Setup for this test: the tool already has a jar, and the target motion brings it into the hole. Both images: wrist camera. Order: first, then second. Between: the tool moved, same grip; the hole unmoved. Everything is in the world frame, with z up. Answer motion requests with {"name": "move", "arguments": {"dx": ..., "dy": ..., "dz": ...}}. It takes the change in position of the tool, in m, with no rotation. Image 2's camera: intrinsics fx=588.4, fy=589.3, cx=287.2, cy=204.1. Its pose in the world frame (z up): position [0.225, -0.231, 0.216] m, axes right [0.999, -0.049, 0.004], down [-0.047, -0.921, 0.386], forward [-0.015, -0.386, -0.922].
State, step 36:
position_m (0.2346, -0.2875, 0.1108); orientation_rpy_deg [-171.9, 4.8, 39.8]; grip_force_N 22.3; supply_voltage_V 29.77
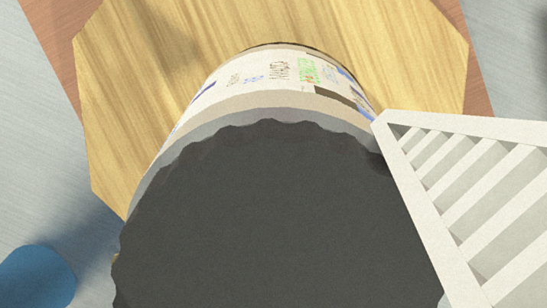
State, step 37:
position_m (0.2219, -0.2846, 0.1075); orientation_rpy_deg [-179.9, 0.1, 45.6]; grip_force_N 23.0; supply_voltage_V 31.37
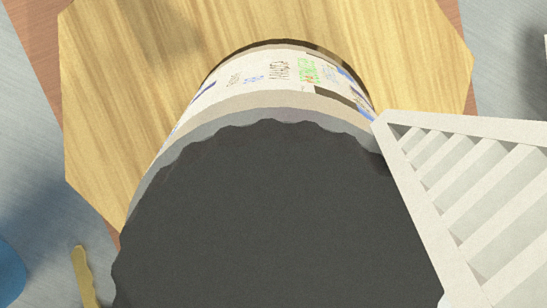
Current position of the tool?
(0.2219, -0.2846, 0.1075)
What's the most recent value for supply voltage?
31.37 V
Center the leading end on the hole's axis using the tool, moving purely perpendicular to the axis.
{"name": "move", "arguments": {"dx": 0.0007, "dy": -0.0004, "dz": 0.0000}}
